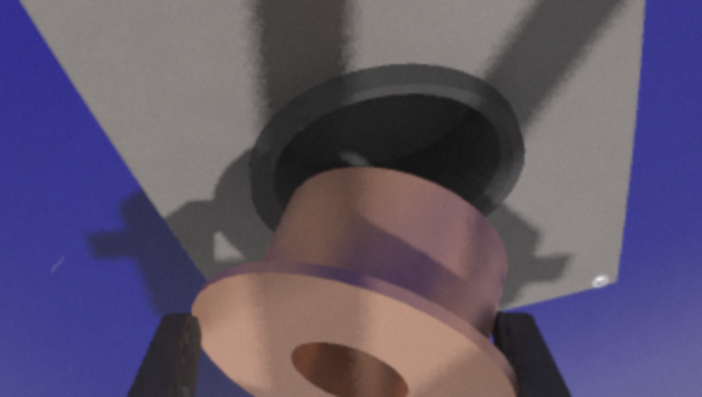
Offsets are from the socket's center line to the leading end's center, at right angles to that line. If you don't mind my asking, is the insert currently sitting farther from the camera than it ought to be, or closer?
closer
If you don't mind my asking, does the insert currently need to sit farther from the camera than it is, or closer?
farther
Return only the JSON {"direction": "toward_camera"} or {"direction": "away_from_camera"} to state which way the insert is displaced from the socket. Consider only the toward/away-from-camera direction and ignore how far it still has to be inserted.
{"direction": "toward_camera"}
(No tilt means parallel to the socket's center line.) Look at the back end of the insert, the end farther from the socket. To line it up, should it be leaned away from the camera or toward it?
Away
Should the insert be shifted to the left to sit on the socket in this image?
No
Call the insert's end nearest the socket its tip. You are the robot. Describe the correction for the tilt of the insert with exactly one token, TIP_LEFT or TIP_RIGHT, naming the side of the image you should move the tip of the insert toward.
TIP_LEFT
